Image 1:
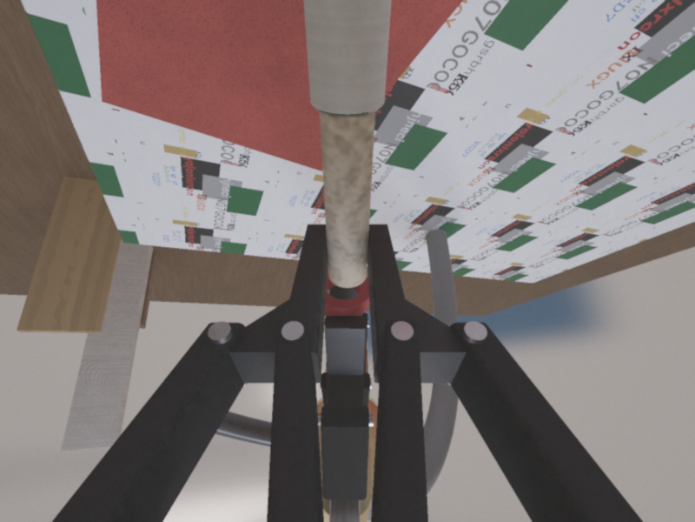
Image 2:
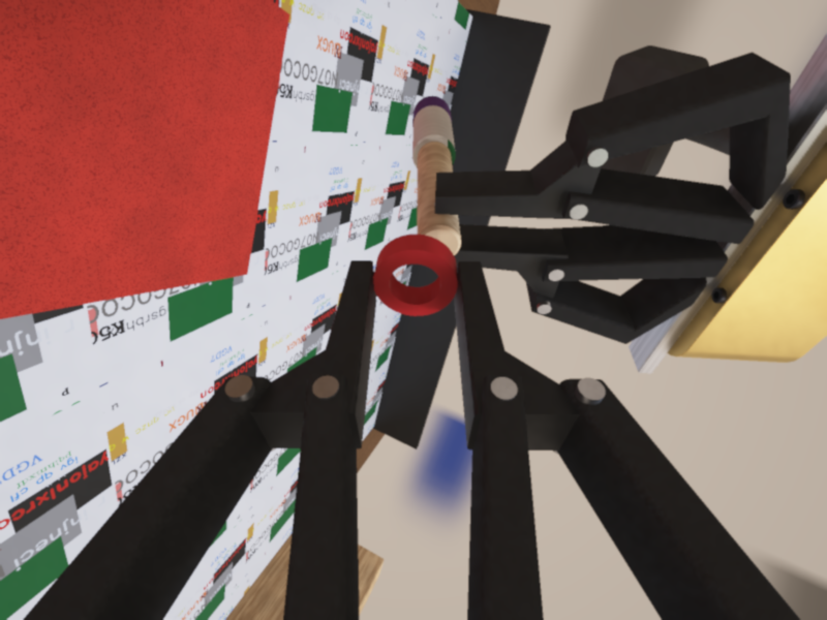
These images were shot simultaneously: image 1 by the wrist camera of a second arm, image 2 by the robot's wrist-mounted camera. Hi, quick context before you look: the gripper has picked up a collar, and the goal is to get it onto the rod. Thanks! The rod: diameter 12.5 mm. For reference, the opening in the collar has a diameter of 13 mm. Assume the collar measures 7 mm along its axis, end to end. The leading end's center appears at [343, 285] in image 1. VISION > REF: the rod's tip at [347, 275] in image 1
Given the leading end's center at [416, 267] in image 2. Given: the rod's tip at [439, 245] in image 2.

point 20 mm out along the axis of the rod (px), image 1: [347, 313]
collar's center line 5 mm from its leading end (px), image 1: [342, 294]
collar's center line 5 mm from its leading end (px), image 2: [415, 279]
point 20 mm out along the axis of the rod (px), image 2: [441, 294]
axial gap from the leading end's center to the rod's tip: 11.8 mm
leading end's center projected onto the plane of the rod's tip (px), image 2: [416, 240]
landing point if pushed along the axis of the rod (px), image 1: [342, 262]
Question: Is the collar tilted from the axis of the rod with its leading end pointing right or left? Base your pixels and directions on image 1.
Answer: right
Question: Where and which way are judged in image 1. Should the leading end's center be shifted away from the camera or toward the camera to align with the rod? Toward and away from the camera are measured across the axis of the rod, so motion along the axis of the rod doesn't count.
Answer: toward
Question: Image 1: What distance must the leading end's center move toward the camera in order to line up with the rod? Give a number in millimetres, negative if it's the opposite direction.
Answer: 6.4
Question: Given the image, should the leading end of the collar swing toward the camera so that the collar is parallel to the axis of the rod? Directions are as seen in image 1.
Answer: no
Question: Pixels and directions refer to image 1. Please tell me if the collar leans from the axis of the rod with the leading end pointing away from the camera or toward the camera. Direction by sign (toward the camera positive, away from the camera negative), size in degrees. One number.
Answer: 2.5
